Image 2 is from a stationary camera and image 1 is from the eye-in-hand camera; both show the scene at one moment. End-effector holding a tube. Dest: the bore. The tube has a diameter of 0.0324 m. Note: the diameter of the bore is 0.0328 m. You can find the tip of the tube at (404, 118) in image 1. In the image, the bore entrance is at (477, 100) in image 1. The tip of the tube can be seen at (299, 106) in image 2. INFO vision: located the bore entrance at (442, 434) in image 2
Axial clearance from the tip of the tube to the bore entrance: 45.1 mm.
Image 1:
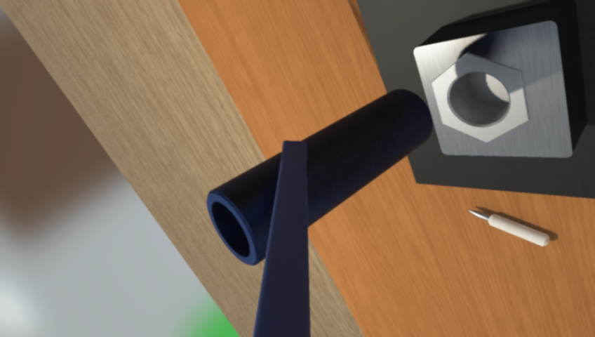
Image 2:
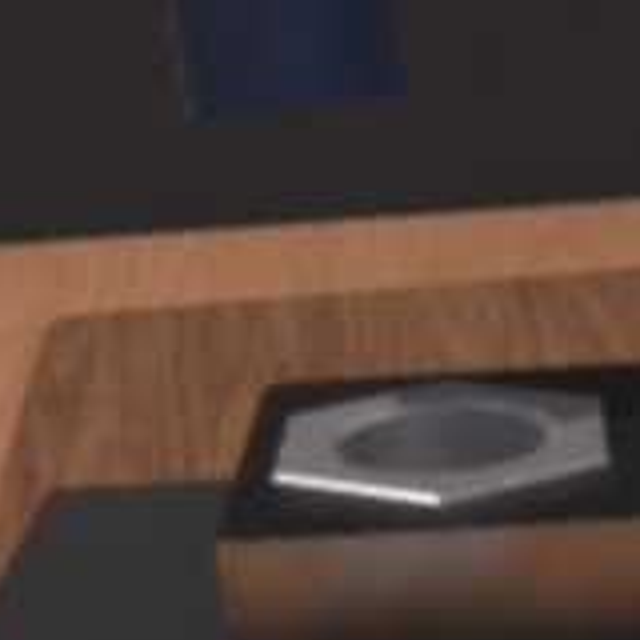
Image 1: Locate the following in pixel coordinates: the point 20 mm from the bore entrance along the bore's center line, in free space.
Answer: (462, 117)

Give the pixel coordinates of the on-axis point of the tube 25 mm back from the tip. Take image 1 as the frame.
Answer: (375, 137)

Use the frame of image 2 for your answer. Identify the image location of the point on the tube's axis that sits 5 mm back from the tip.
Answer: (292, 68)

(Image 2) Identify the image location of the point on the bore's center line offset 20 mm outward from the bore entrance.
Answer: (430, 301)

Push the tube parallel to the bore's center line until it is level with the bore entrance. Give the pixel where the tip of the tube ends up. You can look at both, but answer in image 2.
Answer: (335, 412)

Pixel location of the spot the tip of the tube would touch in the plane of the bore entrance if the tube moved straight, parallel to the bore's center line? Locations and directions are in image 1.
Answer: (442, 80)

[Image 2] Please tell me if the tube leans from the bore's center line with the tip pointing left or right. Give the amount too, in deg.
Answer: 3.6° right

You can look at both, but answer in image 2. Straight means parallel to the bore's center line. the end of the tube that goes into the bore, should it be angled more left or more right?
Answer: left

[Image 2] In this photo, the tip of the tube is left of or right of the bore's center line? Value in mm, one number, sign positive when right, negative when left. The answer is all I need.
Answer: -16.2

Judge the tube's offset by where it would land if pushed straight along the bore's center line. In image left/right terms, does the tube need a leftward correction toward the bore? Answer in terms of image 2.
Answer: No

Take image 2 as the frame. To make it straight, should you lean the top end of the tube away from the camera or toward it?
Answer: toward

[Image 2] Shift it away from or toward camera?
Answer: Toward

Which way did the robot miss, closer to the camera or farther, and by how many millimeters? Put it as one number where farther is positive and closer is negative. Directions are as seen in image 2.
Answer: +15.7 mm

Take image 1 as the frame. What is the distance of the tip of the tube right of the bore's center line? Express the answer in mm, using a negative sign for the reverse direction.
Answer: -22.2

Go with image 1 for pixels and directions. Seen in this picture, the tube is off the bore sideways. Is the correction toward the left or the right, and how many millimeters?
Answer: Toward the right, 22.2 mm
